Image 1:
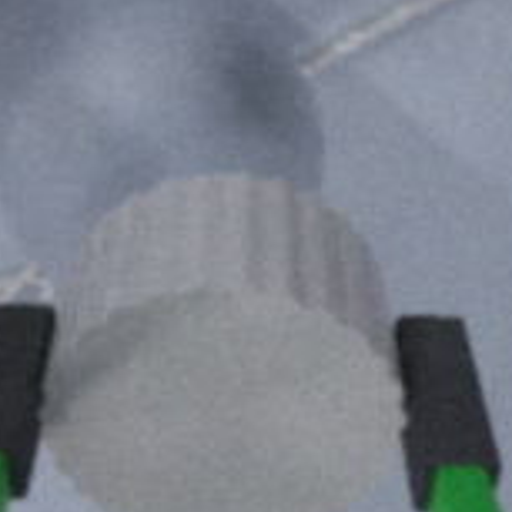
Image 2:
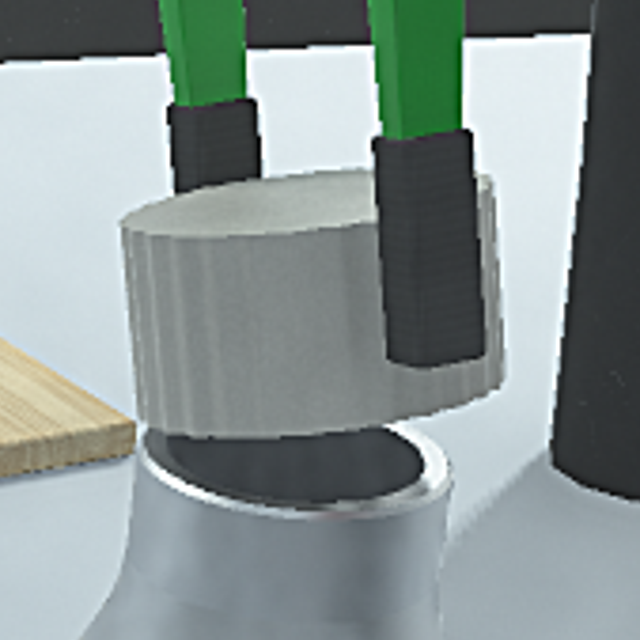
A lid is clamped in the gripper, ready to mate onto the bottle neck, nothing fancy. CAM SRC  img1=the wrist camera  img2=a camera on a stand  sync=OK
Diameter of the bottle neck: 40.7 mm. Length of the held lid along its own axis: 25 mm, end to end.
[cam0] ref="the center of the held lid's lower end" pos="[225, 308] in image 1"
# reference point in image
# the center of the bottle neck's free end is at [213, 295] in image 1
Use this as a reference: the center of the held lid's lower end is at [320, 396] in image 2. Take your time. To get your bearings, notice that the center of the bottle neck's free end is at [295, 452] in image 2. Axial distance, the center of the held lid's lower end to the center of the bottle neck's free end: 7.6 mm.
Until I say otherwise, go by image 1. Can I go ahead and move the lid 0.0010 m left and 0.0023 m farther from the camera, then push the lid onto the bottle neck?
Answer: Not yet. Swing the lid's rear end 15° right, pivoting on its leading end. Then make that move, and guide it straight on.
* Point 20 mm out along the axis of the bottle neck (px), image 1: [243, 371]
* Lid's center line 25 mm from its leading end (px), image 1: [222, 430]
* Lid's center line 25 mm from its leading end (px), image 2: [305, 201]
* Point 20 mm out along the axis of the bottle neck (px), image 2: [314, 305]
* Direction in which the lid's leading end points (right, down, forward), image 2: [0.13, 0.93, 0.34]
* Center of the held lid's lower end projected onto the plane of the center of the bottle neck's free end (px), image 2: [313, 451]
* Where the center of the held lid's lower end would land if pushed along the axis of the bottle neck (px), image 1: [214, 282]
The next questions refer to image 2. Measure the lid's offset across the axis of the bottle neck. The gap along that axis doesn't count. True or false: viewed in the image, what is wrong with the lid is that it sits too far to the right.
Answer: True
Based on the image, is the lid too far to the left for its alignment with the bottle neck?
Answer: No
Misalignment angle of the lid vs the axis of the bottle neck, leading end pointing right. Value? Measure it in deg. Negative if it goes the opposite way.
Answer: 11
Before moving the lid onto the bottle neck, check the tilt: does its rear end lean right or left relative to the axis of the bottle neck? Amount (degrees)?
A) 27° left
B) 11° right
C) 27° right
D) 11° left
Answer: D
